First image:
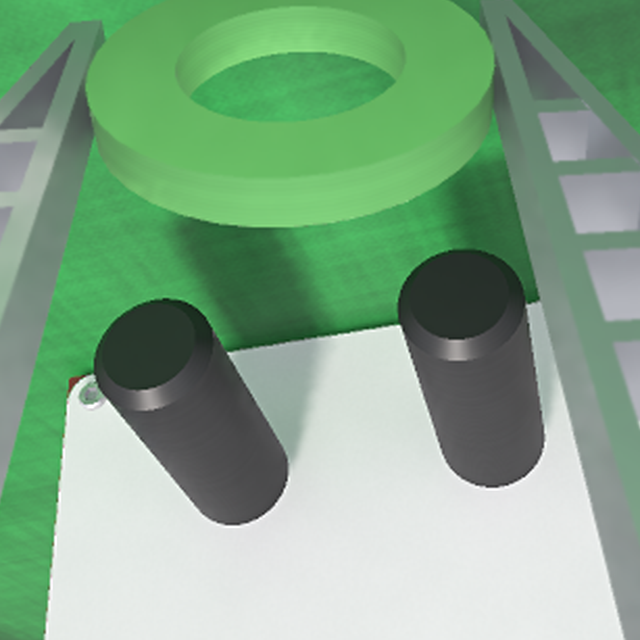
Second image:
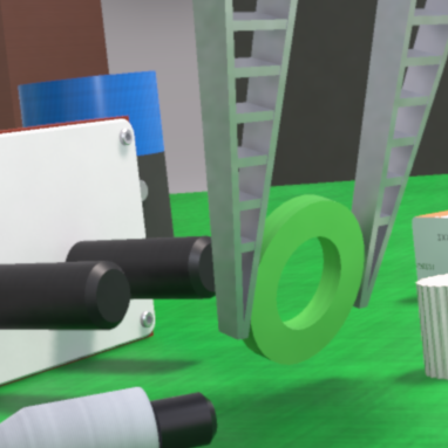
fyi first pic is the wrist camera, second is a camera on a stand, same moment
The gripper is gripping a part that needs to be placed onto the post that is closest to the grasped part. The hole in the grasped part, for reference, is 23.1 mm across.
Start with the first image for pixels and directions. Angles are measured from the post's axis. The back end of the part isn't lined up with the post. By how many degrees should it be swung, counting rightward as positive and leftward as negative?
-12°
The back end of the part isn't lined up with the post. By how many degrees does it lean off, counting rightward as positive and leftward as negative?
+12°
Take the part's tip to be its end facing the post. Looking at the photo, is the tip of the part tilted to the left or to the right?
To the left.
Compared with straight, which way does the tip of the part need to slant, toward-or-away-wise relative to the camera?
Away from the camera
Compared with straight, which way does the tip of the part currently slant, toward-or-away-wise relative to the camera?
Toward the camera
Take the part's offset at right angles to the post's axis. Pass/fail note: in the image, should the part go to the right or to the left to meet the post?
To the right
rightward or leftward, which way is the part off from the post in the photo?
leftward
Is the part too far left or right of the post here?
left
